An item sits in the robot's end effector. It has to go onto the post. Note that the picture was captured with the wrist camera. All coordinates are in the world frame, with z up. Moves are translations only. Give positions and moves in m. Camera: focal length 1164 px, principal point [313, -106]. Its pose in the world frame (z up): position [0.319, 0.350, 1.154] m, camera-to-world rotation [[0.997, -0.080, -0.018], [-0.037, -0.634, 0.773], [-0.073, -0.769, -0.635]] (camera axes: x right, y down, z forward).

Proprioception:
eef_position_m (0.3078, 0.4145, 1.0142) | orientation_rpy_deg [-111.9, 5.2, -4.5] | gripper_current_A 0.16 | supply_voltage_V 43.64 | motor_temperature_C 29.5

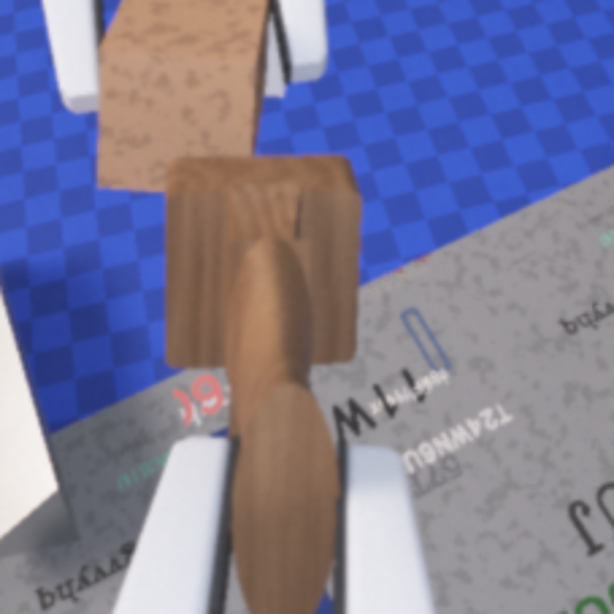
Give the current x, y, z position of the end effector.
(0.3078, 0.4145, 1.0142)
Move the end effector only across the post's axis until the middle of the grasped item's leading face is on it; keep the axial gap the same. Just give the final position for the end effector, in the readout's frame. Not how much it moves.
(0.2956, 0.4215, 1.0306)
